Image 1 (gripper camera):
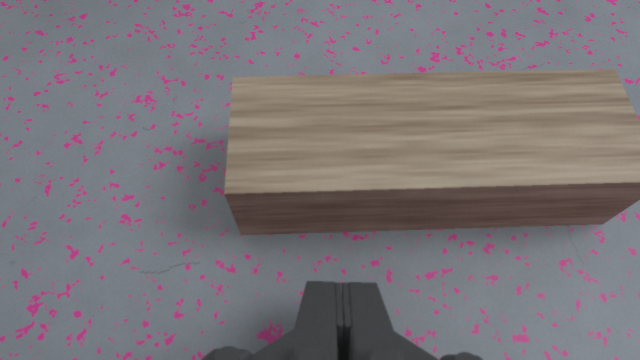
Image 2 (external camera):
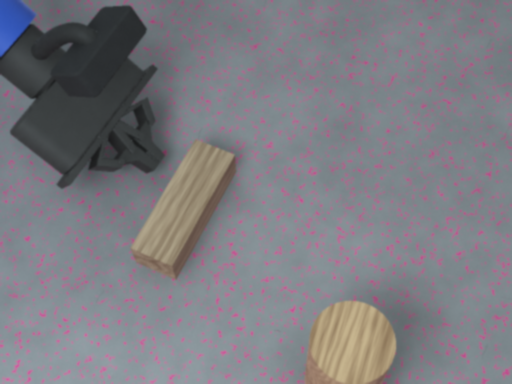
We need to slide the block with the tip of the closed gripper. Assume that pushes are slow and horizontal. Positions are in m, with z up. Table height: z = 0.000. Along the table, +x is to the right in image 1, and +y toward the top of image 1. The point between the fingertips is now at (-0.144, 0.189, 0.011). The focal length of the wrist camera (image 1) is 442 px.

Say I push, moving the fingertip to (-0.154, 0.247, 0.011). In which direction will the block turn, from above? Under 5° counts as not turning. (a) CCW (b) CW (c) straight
b

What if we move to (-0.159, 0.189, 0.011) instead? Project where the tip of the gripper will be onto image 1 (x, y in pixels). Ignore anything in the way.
(277, 310)
